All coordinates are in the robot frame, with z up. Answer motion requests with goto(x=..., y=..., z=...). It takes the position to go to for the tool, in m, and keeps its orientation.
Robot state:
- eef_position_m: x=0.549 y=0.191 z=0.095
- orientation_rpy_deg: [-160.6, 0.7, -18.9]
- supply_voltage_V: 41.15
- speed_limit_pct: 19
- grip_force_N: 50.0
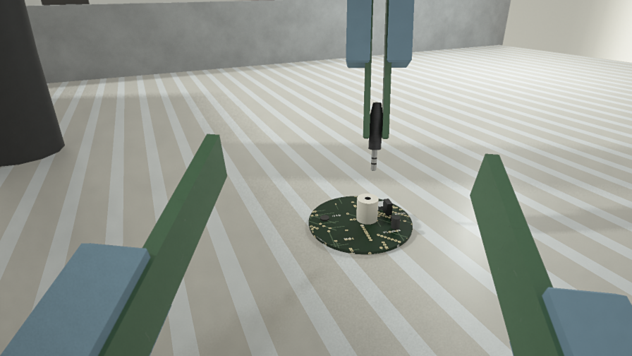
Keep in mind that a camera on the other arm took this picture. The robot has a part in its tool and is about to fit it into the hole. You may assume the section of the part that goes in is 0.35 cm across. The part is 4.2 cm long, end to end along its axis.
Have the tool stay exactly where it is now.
goto(x=0.549, y=0.191, z=0.095)
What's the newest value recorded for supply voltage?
41.15 V
